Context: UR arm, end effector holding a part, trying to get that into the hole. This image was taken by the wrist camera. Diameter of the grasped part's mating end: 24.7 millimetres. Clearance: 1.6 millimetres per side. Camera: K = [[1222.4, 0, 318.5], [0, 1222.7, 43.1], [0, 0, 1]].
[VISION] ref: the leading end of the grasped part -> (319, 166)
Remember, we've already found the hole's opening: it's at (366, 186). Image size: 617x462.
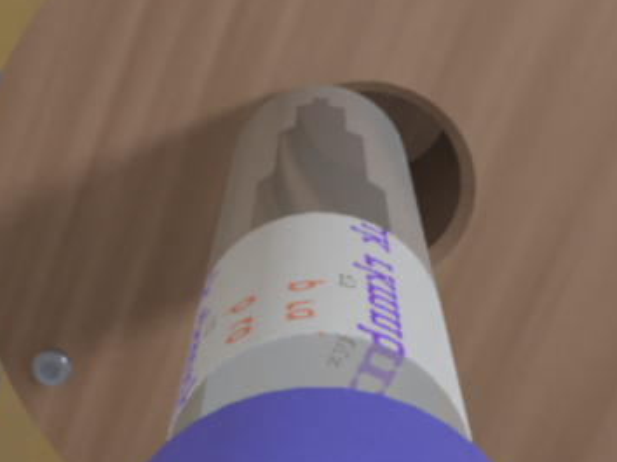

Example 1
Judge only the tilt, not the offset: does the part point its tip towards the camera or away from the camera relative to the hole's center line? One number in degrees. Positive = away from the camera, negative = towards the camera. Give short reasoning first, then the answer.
If it were straight, the part would be seen about 19° from end-on
It's seen about 18° from end-on
Its tail end leans 19 - 18 = 1° towards the camera, so its tip points away from the camera
=> 1
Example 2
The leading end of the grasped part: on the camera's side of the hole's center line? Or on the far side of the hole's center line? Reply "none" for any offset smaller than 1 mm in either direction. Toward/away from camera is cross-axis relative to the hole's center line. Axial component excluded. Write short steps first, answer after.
Tip at (319, 166), hole at (366, 186)
Gap along the axis ≈ 2.6 mm
Pushed straight in, it lands at (320, 161)
Its miss has a component of 18.9 px towards the camera
Scale that way ≈ 6.52 px/mm
Offset = 18.9 / 6.52 = 2.9 mm
=> Camera's side
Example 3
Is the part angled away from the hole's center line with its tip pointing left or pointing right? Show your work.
Tip at (319, 166)
50 mm back along its center line: (319, 314)
If it were straight, that would be at (288, 320)
The difference has a component of 29.6 px right
At about 9.64 px/mm, that's 29.6 / 9.64 = 3.1 mm
Its tail end leans asin(3.1 / 50) = 4° that way, so its tip points left
=> Left
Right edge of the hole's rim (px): (460, 200)
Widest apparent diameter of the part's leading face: 154 px
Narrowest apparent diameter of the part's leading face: 147 px
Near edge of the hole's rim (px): (379, 95)
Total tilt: 4°
